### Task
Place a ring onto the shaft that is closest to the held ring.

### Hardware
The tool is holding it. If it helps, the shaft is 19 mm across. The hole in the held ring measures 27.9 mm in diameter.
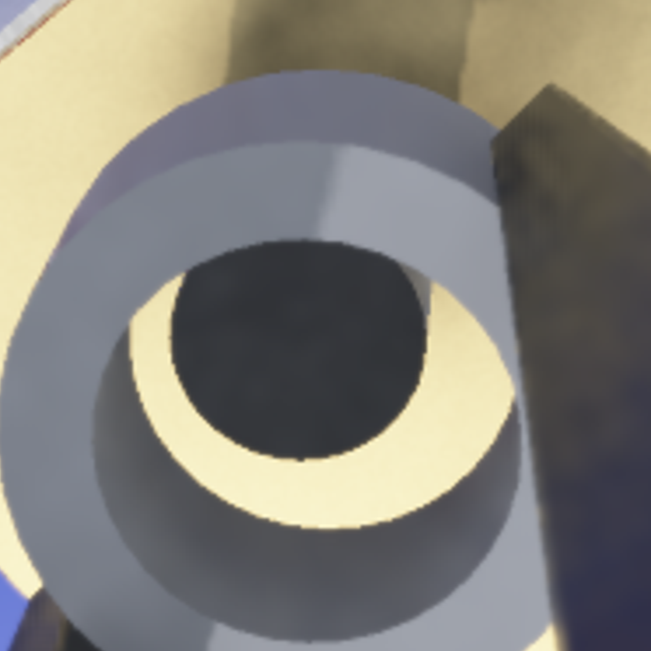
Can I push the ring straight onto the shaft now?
Yes. It's lined up and straight, so slide it straight on.
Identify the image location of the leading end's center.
(324, 346)
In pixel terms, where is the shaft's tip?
(297, 340)
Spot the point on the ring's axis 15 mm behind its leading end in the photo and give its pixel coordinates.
(311, 419)
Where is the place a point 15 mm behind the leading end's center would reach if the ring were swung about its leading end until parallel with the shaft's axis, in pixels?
(311, 419)
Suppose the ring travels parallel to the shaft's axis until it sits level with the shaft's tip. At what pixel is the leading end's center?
(328, 325)
